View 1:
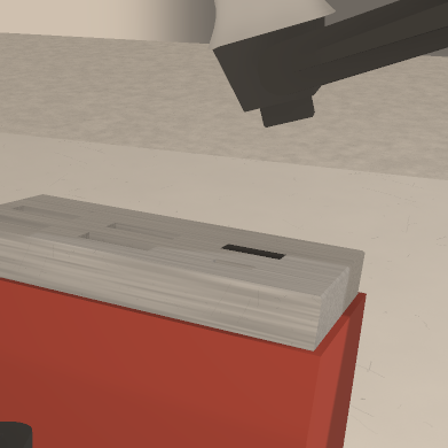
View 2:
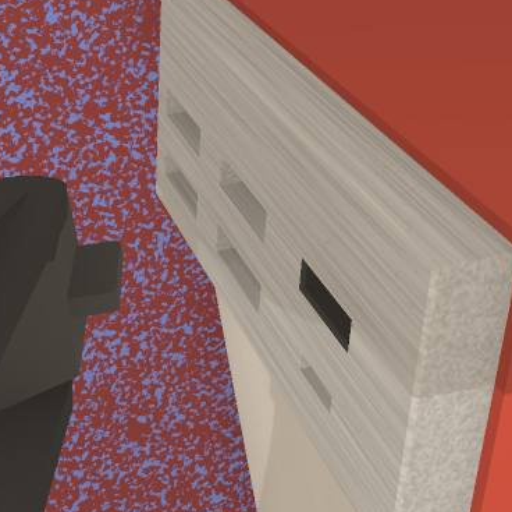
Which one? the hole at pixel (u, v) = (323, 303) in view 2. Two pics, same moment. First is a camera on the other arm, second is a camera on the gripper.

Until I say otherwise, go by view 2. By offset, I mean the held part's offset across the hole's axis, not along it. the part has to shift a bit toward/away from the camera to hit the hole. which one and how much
away, 9.4 mm
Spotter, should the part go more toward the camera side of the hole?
No
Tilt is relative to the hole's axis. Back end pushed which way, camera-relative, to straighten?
Toward the camera.
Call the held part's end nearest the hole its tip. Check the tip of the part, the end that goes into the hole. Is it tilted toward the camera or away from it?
Toward the camera
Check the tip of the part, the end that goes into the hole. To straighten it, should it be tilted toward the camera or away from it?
Away from it
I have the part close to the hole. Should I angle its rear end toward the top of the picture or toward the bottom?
Bottom
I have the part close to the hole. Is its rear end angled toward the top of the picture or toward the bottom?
Top
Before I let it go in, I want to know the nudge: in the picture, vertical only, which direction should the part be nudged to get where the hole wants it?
Down
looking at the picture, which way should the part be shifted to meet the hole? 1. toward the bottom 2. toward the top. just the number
1
